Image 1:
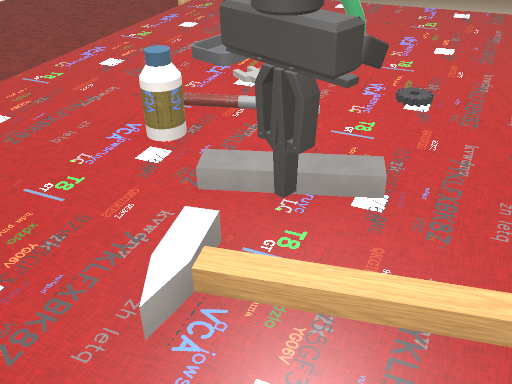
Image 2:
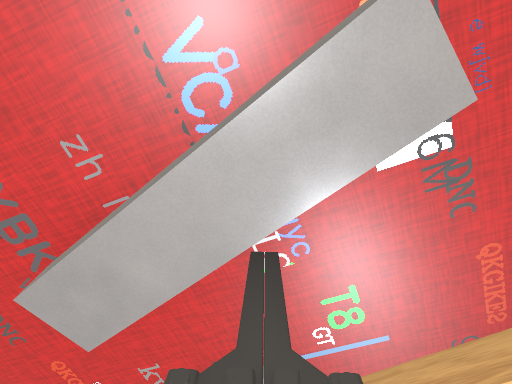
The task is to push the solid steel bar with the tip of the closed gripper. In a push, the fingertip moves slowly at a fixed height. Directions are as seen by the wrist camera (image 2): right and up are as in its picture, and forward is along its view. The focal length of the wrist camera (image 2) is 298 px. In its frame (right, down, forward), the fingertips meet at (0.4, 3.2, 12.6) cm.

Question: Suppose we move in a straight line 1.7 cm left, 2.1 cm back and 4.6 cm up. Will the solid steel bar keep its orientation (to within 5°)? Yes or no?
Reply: No

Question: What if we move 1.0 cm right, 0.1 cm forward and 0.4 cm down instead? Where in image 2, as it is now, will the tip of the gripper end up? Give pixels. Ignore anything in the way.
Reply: (287, 277)

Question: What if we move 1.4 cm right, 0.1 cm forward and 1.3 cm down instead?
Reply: (296, 298)
